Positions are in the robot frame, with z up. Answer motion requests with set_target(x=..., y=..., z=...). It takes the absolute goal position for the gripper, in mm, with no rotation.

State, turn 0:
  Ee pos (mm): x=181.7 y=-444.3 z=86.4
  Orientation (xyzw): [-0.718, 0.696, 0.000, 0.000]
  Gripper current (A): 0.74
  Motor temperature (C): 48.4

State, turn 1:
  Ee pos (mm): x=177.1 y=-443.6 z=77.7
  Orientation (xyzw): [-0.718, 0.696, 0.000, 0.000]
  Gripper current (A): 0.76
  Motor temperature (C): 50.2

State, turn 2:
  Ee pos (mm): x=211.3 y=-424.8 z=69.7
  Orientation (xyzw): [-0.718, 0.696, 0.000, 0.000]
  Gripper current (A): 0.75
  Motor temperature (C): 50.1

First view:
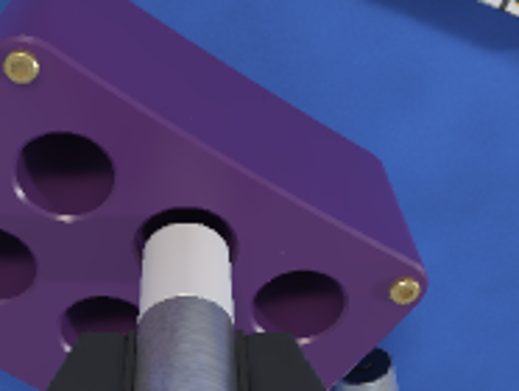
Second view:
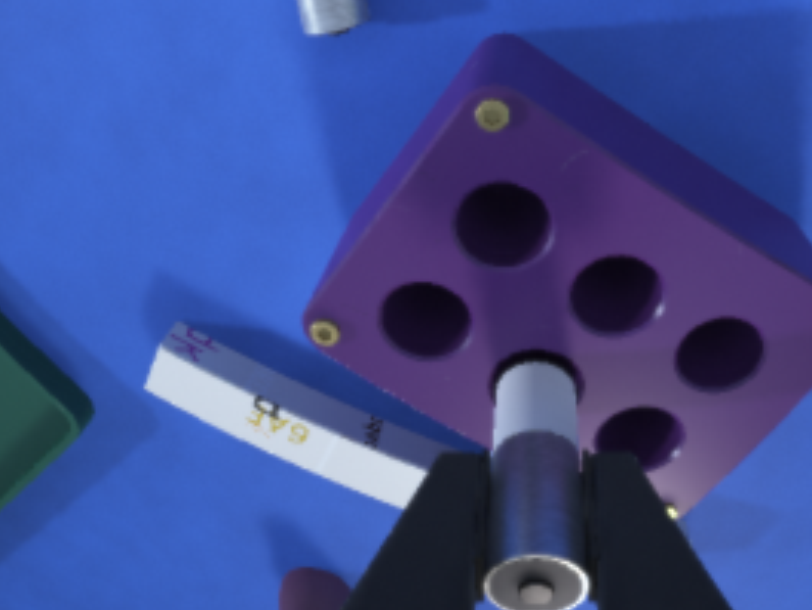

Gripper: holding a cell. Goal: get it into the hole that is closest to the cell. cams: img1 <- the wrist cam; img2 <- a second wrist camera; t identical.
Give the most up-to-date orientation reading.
[-0.718, 0.696, 0.000, 0.000]
